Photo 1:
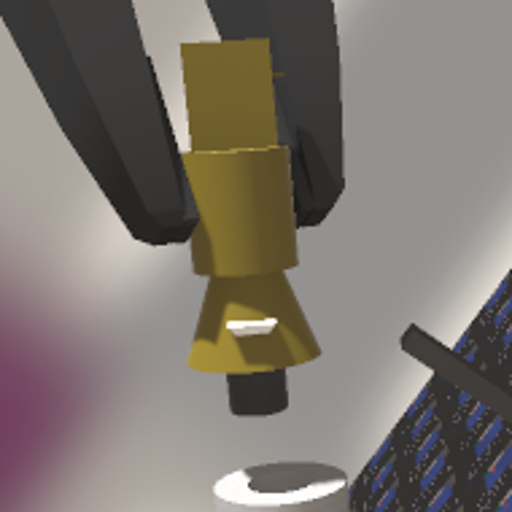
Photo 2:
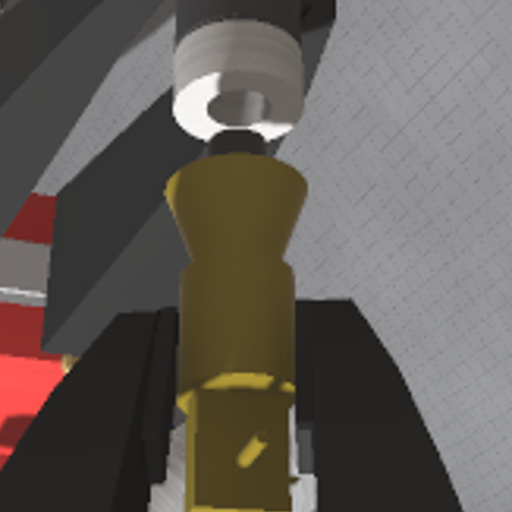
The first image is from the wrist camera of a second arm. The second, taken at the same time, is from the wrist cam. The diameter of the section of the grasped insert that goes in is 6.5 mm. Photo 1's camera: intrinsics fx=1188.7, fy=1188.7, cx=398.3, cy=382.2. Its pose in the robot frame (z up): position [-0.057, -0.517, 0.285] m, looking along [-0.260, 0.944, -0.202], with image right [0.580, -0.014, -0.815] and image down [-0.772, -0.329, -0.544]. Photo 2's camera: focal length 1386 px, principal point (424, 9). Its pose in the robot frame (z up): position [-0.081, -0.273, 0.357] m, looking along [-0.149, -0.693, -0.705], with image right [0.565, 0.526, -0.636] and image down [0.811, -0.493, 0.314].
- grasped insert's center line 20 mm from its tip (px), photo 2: (237, 316)
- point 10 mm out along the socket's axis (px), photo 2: (240, 185)
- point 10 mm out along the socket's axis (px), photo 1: (273, 393)
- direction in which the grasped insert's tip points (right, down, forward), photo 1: [0.06, 0.97, 0.24]
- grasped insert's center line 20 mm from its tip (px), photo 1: (242, 228)
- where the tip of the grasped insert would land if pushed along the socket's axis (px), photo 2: (236, 87)
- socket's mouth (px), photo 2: (239, 108)
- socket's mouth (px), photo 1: (280, 482)
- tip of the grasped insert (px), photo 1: (259, 409)
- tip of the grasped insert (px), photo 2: (237, 144)
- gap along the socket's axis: 7 mm
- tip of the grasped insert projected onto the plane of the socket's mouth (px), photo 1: (265, 473)

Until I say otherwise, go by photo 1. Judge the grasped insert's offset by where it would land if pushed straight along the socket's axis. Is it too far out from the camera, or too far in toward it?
Too far out from the camera, 4 mm.

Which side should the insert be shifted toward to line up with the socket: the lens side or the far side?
the lens side
